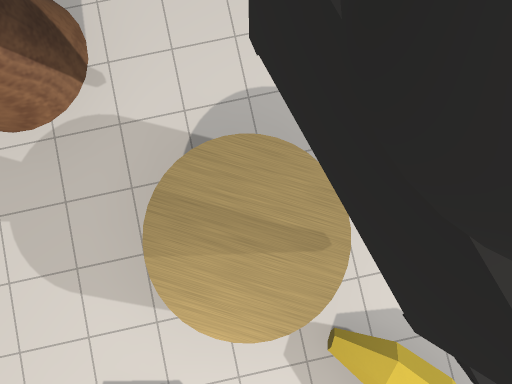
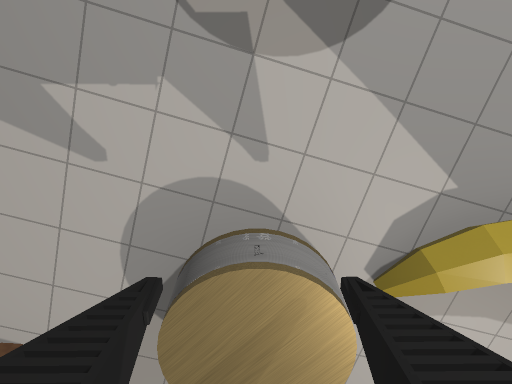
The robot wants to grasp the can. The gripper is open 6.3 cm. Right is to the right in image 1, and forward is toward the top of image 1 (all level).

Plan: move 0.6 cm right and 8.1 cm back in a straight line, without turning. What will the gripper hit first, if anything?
Nothing
